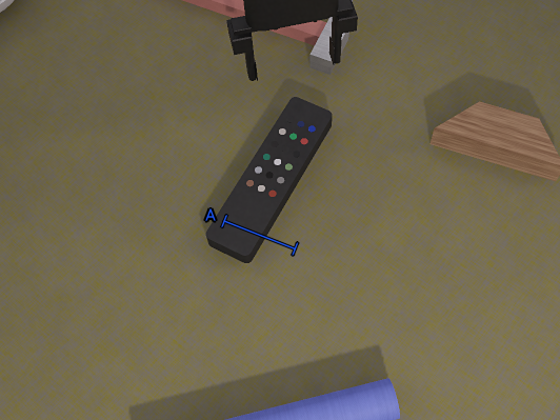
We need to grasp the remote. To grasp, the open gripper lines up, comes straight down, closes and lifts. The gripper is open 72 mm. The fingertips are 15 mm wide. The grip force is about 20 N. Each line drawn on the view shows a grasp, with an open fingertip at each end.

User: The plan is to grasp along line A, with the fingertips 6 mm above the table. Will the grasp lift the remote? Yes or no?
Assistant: No
